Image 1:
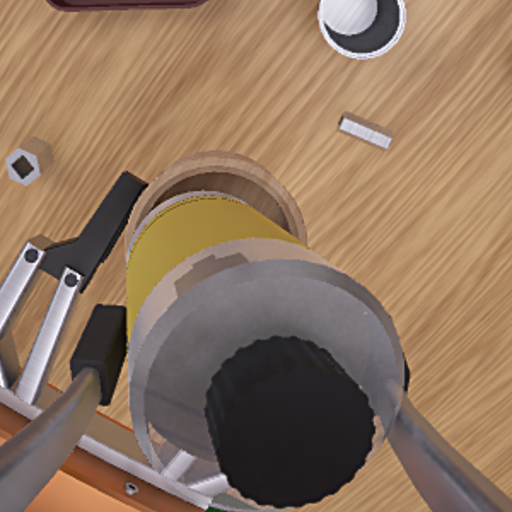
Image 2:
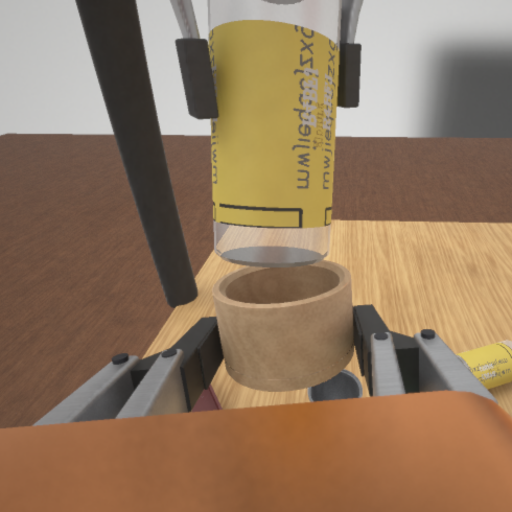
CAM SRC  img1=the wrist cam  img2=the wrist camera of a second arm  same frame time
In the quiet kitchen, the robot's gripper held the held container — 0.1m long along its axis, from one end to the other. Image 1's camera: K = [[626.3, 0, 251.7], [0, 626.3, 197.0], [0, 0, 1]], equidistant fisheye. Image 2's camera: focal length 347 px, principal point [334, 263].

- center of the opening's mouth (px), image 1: [216, 249]
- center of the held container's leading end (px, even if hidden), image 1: [202, 265]
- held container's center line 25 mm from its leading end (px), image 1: [215, 289]
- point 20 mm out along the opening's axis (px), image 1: [216, 265]
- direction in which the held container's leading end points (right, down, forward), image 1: [-0.20, -0.12, 0.97]
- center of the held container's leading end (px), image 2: [273, 255]
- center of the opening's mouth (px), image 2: [283, 278]
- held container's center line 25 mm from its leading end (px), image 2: [274, 187]
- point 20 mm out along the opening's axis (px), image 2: [277, 228]
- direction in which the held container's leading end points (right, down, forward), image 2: [-0.05, 0.97, 0.23]
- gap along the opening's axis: 10.8 mm
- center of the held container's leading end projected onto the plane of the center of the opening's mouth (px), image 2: [276, 281]
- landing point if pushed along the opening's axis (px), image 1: [203, 256]

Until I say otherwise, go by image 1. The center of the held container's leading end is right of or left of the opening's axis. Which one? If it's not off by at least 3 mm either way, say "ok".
left

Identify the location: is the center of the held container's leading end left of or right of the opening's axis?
left

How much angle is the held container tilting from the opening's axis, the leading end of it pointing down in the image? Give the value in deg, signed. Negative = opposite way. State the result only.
0

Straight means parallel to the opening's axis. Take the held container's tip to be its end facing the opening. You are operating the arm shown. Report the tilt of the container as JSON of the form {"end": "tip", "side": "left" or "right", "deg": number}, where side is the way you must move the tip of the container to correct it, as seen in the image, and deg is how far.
{"end": "tip", "side": "right", "deg": 8}

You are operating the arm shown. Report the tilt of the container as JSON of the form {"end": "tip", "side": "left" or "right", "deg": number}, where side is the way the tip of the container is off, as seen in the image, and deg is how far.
{"end": "tip", "side": "left", "deg": 8}

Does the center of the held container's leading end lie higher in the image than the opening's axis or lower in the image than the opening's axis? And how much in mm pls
2.2 mm lower

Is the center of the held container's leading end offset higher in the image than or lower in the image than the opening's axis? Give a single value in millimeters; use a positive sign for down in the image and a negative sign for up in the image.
2.2

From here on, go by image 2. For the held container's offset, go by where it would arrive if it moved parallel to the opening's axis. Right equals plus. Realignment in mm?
2.7 mm

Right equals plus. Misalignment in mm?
-2.7 mm

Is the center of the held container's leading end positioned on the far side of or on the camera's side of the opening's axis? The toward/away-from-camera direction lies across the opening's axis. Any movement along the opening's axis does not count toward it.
camera's side

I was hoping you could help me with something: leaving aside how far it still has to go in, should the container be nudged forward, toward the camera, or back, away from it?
back
